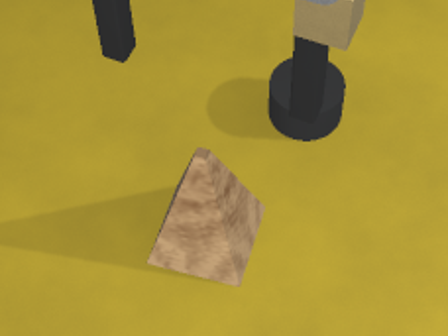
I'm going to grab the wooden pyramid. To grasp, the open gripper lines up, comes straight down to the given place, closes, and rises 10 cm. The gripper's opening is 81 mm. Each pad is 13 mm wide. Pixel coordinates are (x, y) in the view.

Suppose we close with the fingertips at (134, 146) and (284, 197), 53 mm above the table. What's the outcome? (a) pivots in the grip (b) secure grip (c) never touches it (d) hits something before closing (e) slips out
b
